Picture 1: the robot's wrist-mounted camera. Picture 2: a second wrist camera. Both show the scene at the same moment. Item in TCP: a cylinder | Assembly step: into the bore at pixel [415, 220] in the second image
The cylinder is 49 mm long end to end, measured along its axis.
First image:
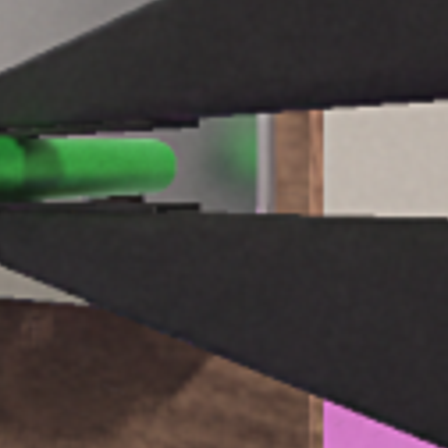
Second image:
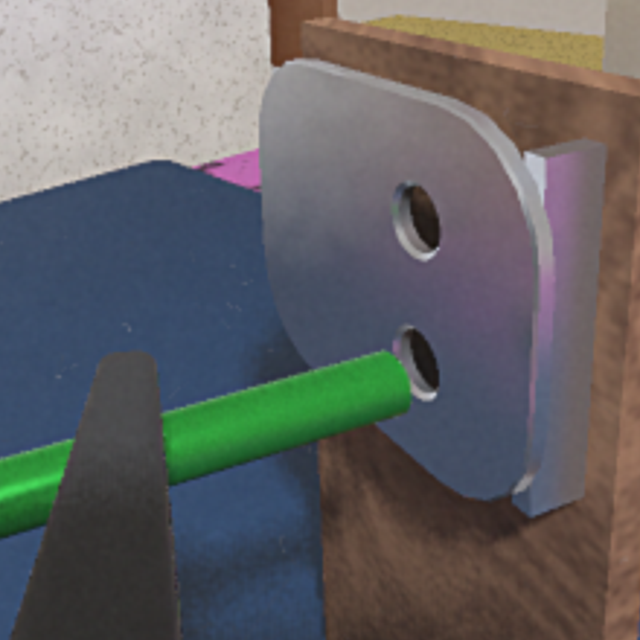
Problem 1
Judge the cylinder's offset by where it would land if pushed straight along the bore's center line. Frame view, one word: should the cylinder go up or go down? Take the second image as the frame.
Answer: up

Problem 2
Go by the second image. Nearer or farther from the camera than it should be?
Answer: nearer

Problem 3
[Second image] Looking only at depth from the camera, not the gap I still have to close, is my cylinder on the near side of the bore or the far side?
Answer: It's on the near side.

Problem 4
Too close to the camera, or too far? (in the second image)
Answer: Too close.
